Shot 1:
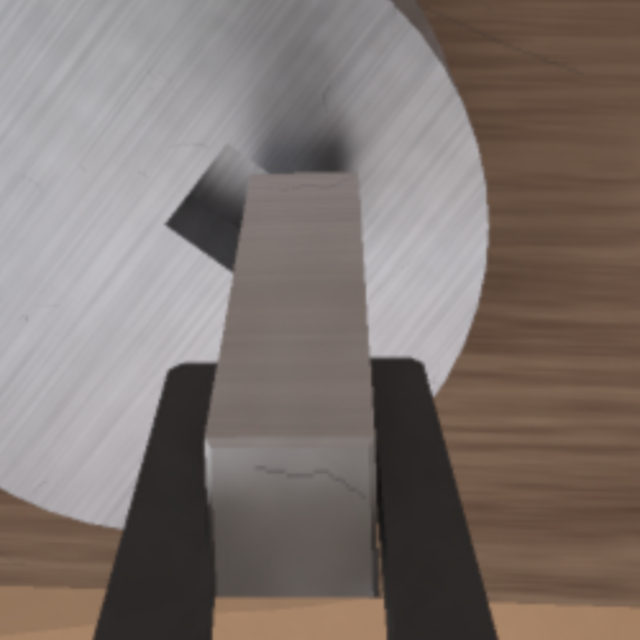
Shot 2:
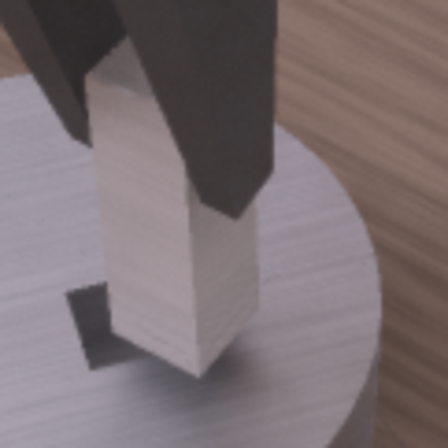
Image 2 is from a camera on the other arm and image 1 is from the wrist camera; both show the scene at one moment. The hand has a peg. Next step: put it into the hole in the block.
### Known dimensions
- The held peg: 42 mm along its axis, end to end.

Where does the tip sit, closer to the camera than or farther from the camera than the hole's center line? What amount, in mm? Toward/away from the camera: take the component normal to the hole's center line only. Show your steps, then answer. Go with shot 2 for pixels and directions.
Shot 2: tip at (186, 322), hole at (128, 318)
Shot 1: tip at (306, 223), hole at (238, 214)
Let g be the gap along the axis, d the offset away from shot 2's camera, and s the offset to the right in shot 2
s ≈ 7.0 mm
In shot 2 it looks -1.2 mm out along the axis: 0.63 g + 0.78 d - 0.02 s = -1.2
In shot 1 it looks 0.0 mm out along the axis: 0.49 g - 0.58 d - 0.65 s = 0.0
Solving: g = 3.9 mm, d = -4.5 mm
Answer: 4.5 mm closer

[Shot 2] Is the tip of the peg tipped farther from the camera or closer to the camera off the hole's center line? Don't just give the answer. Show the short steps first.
If it were straight, the peg would be seen about 39° from end-on
It's seen about 40° from end-on
Its tail end leans 40 - 39 = 1° farther from the camera, so its tip points closer to the camera
Answer: Closer
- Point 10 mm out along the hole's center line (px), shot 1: (232, 262)
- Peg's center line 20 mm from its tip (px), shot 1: (301, 331)
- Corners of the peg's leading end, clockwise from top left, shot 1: (255, 176), (354, 174), (357, 270), (258, 271)
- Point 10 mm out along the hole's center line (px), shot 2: (123, 265)
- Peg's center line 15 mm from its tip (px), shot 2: (180, 237)
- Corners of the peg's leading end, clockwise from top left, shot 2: (175, 272), (254, 311), (198, 375), (118, 333)
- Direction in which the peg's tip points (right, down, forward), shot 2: [0.04, 0.72, 0.69]
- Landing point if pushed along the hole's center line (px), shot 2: (187, 343)
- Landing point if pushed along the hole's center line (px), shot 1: (306, 205)
